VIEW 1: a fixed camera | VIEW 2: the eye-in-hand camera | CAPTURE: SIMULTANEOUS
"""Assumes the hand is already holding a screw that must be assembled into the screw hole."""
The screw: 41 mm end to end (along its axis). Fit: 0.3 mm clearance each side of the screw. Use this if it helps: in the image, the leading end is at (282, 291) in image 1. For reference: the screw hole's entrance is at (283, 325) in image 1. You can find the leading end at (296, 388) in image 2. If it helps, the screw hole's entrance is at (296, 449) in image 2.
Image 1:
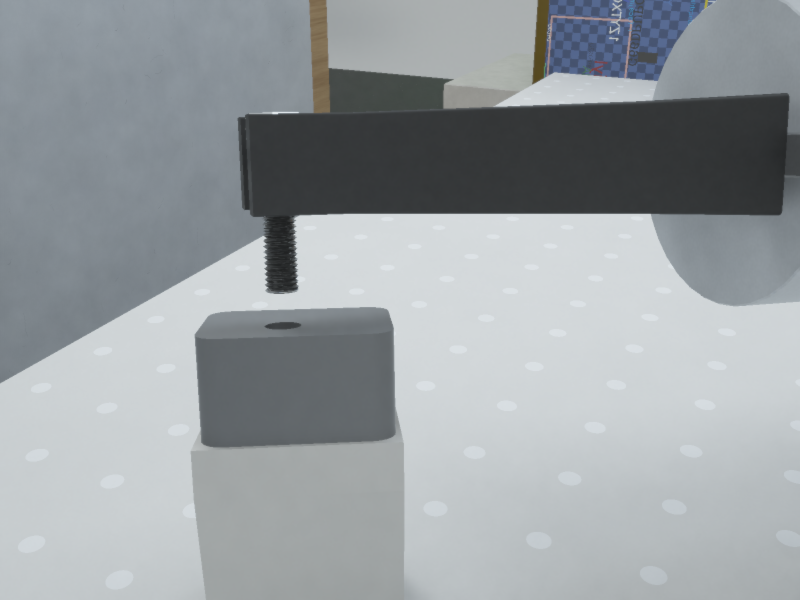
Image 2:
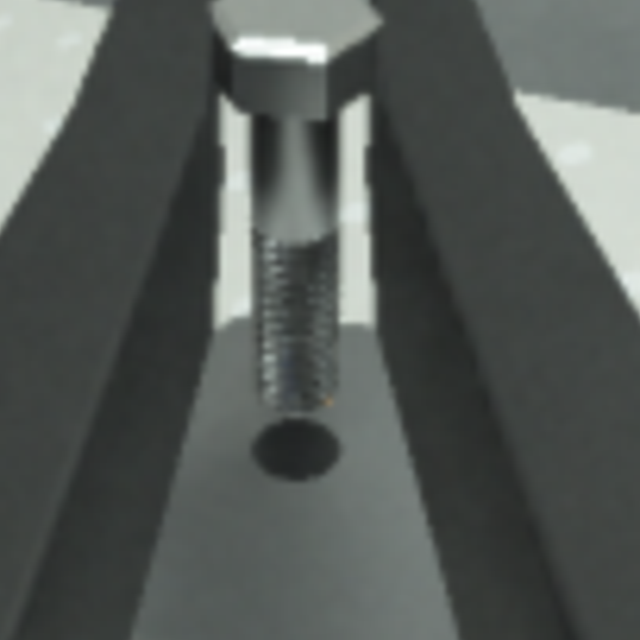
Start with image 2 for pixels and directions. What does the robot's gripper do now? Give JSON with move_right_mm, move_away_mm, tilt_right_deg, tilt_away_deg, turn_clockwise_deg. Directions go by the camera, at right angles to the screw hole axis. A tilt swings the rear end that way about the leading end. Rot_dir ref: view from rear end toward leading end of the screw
{"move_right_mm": 0.0, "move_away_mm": 0.1, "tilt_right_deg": 0, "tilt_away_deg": 0, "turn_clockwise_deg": 0}
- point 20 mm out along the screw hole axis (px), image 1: (279, 240)
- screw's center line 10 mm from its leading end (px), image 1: (280, 248)
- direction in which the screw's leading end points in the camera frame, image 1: [0.02, 0.98, 0.18]
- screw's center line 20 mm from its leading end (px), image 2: (295, 217)
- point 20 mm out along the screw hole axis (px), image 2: (296, 290)
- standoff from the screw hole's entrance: 8.2 mm
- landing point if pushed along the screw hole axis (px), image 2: (296, 450)
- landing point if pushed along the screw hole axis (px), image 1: (283, 325)
